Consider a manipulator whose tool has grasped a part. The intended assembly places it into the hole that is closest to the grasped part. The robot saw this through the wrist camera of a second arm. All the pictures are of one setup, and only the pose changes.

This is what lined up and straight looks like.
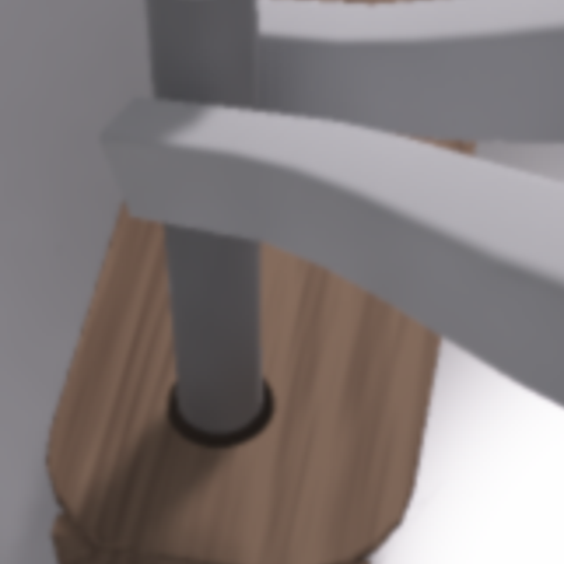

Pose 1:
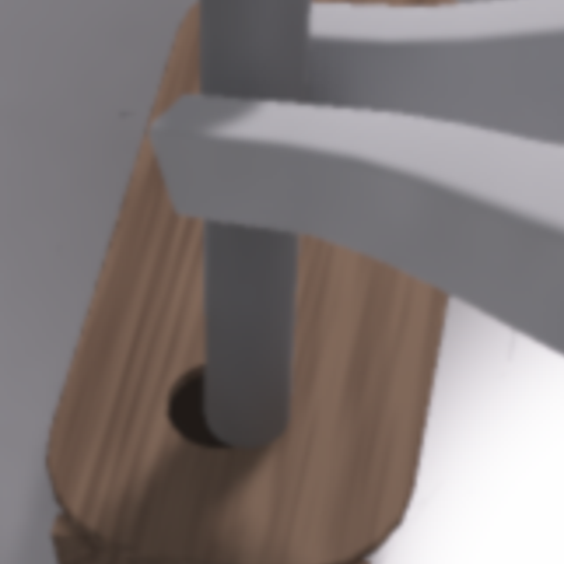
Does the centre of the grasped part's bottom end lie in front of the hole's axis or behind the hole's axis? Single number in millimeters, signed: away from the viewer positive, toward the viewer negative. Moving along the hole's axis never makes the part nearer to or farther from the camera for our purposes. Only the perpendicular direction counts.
-2.3

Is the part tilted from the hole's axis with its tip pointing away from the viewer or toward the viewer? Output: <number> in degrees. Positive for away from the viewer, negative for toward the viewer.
-3

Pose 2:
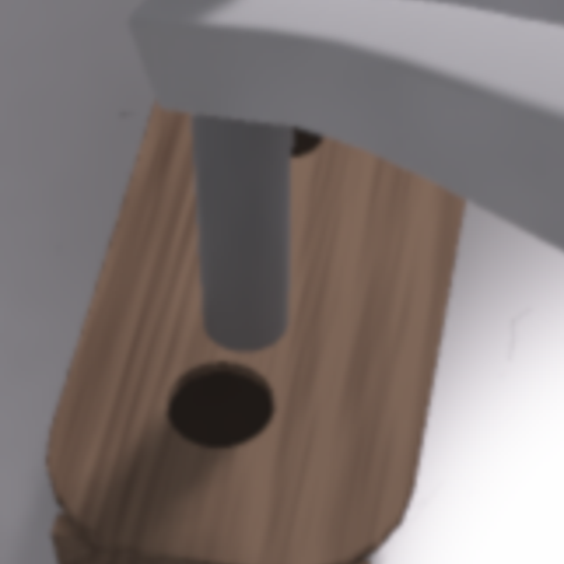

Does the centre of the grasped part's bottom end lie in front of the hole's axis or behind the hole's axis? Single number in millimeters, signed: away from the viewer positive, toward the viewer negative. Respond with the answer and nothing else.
+4.5

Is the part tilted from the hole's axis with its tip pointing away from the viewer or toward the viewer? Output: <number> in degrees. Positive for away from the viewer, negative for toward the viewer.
0

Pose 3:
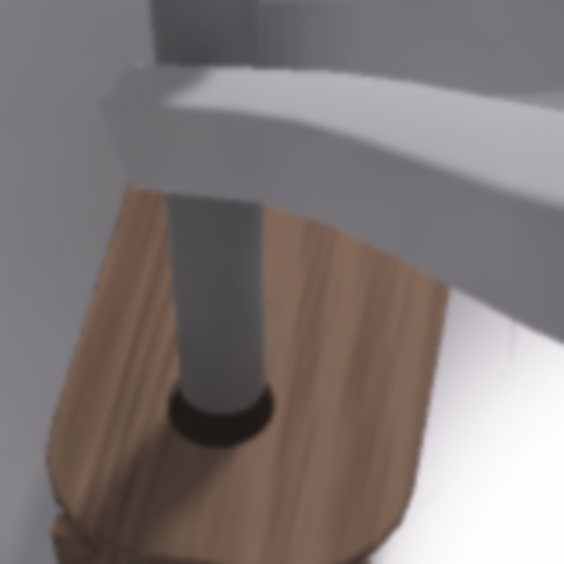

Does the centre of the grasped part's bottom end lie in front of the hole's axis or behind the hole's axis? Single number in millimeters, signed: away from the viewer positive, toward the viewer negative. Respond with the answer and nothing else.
-0.4

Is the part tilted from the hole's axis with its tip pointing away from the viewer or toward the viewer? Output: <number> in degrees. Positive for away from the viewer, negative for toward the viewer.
0

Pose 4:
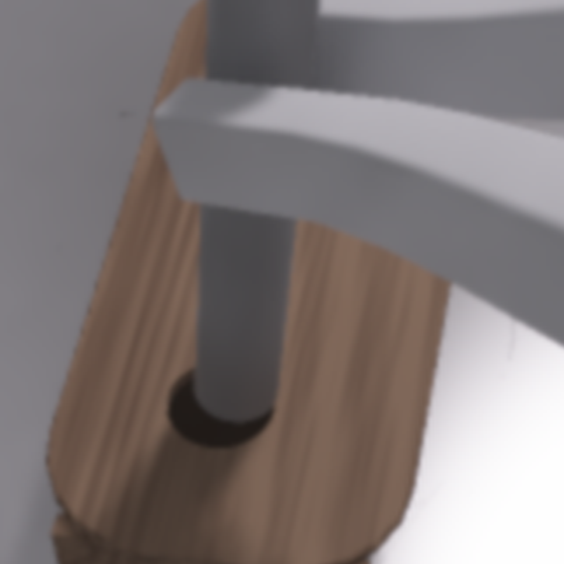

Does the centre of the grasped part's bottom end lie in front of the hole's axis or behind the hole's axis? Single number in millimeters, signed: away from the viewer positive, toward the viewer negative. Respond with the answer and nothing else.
+0.4

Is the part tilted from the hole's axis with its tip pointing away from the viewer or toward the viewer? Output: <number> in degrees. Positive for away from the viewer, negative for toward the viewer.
0

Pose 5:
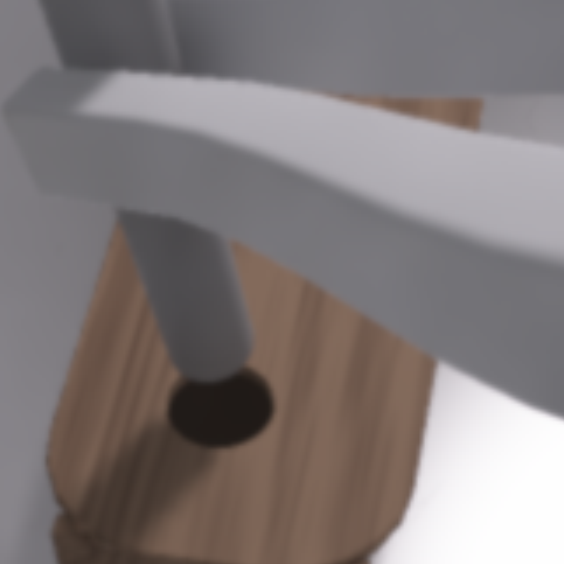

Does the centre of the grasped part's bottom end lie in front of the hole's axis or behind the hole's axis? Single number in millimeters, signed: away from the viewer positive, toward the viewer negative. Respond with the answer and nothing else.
0.0

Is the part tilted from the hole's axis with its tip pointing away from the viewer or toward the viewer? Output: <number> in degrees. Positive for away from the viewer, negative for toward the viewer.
+7

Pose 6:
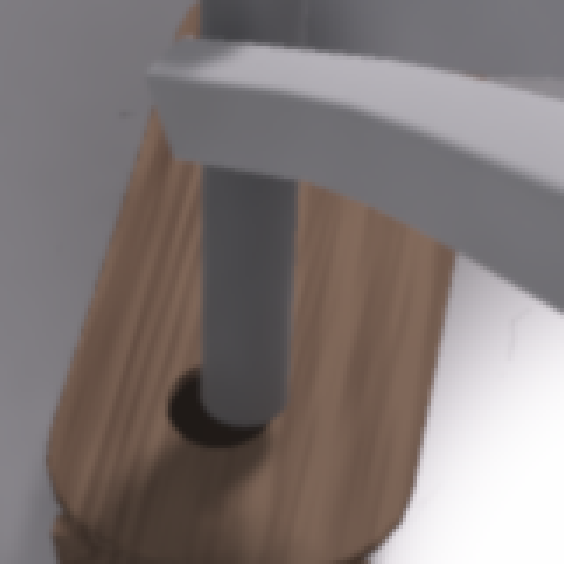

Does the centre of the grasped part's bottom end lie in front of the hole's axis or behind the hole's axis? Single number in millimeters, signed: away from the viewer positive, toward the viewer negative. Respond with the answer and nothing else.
-3.2

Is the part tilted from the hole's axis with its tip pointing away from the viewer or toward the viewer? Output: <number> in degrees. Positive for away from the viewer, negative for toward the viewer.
-10

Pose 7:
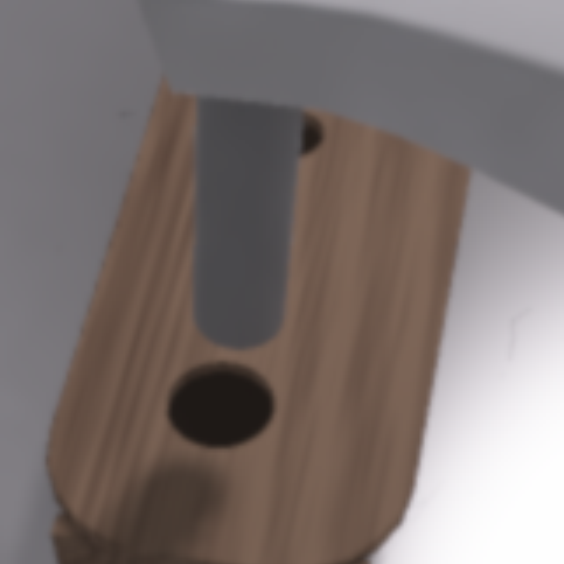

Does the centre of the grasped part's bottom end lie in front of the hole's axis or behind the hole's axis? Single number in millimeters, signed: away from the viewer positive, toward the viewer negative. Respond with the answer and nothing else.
-2.4

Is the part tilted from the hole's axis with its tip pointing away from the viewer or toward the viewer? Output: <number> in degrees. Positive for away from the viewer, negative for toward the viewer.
+2
